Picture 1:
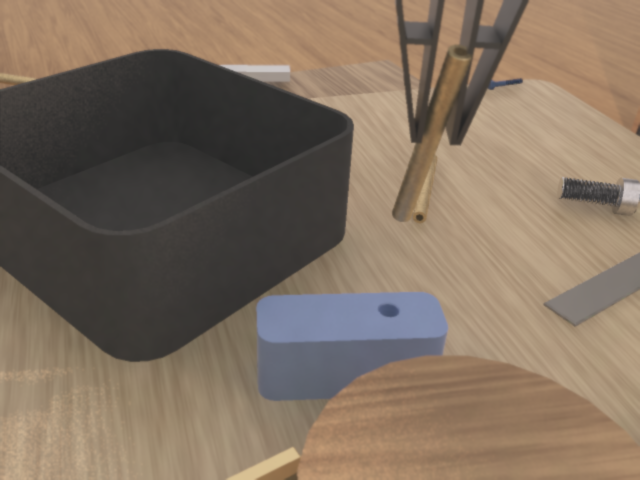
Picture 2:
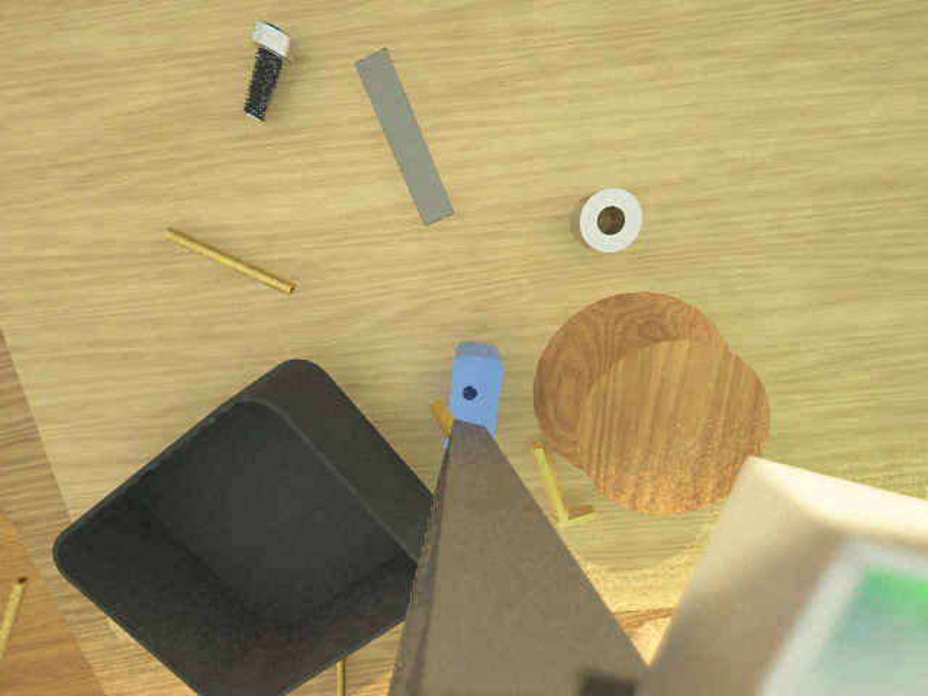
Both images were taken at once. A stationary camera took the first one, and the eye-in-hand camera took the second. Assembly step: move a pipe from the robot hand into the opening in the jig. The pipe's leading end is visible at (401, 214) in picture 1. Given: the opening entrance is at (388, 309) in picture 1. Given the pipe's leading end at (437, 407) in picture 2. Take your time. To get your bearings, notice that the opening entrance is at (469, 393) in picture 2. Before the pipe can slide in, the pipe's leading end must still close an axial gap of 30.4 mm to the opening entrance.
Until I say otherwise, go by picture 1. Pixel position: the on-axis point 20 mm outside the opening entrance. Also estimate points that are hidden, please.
(395, 263)
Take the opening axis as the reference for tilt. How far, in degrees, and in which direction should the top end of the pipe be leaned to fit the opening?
8° to the left
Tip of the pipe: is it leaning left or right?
Left.
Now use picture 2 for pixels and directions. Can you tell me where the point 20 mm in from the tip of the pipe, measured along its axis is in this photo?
(449, 425)
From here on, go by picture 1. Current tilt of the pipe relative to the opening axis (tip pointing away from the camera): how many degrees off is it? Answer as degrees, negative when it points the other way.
15
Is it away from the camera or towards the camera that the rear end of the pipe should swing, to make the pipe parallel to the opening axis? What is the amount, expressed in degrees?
away, 15°
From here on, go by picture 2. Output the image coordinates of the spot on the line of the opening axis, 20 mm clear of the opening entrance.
(469, 409)
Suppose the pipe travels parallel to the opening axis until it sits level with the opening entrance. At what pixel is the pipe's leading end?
(442, 383)
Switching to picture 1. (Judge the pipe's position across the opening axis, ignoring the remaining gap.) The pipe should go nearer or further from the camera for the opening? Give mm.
Nearer, 13.8 mm.
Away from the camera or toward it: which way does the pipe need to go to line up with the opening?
toward
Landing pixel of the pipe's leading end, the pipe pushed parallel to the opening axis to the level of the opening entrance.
(391, 285)
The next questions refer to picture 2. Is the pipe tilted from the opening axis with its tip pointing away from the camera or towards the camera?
away
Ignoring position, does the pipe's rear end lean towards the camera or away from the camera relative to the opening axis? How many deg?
towards, 4°
